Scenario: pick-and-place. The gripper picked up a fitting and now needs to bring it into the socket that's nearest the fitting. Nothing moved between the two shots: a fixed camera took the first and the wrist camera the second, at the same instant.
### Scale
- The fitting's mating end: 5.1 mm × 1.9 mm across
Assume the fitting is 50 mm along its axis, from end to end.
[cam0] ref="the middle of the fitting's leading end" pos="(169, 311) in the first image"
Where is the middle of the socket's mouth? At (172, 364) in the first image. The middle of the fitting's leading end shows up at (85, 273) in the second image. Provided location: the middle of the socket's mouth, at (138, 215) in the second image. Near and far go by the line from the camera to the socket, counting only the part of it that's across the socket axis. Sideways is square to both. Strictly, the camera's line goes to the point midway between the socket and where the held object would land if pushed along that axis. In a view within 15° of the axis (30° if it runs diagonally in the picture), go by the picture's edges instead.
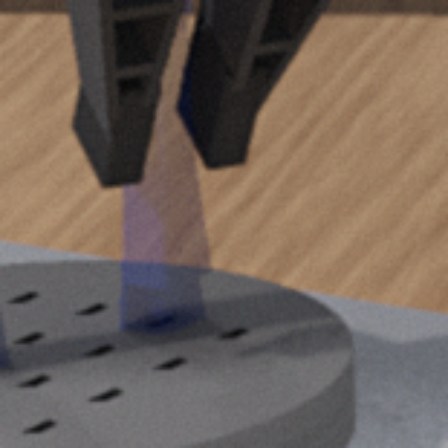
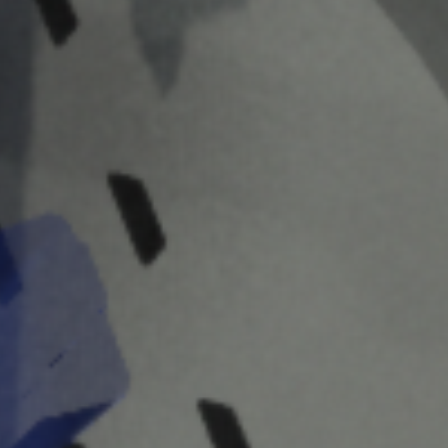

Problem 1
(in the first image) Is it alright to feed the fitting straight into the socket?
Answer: Yes. It's lined up and straight, so push it straight in.
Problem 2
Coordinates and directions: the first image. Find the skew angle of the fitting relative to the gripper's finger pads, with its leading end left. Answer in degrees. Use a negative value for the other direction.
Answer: 0
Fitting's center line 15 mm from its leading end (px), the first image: (163, 197)
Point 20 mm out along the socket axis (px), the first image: (163, 212)
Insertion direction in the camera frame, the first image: [0.07, 0.92, 0.38]
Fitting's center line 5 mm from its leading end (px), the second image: (42, 318)
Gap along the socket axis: 7.1 mm
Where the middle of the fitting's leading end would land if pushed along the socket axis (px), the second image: (141, 216)
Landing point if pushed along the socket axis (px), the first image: (172, 364)
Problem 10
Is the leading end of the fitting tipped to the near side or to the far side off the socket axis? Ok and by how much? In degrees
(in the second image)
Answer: 0°
